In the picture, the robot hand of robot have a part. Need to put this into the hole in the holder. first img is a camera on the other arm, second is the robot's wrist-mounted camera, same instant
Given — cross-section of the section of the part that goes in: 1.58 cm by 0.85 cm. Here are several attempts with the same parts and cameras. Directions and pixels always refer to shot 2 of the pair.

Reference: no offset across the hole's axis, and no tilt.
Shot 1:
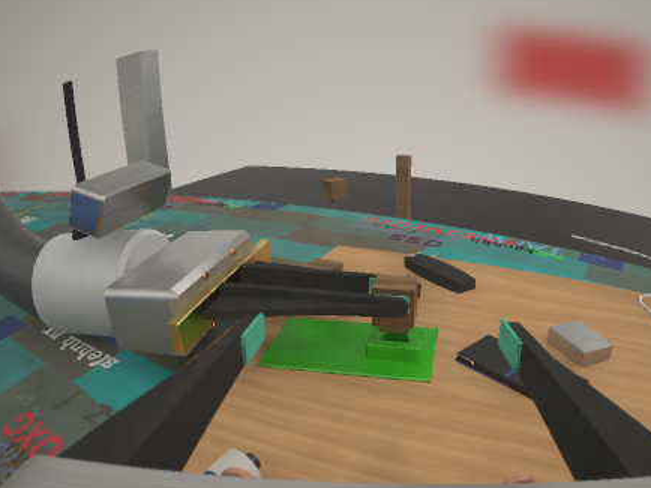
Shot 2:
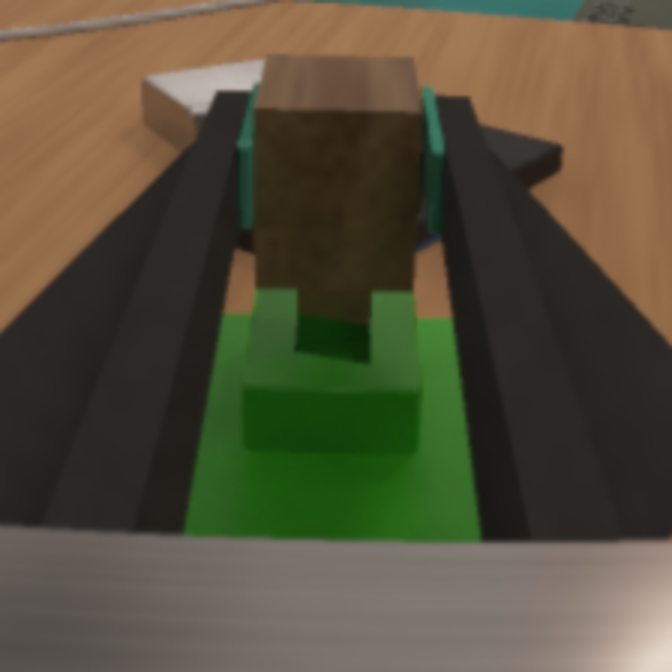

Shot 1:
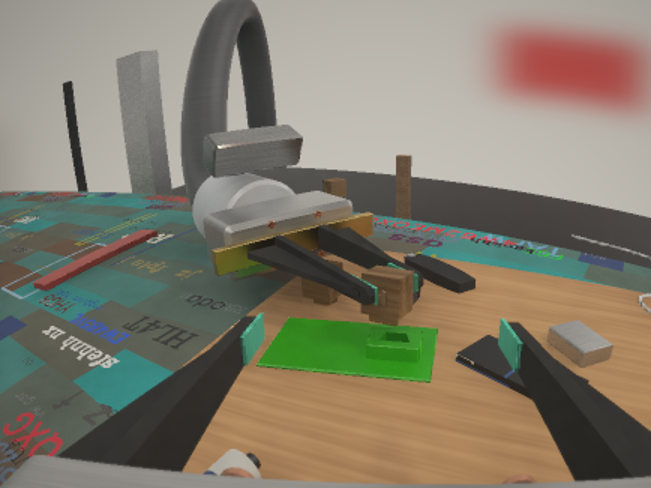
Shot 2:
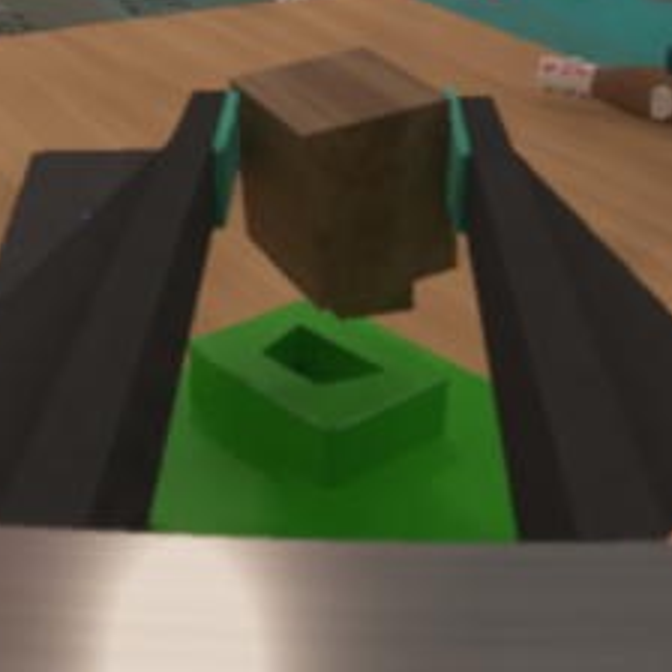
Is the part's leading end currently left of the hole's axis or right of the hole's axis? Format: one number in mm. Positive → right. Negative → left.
4.3
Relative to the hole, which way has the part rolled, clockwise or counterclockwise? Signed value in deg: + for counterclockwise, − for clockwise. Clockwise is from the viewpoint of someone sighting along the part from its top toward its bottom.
-17
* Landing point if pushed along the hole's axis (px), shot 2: (350, 365)
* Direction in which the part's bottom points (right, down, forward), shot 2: [0.08, 0.90, 0.43]
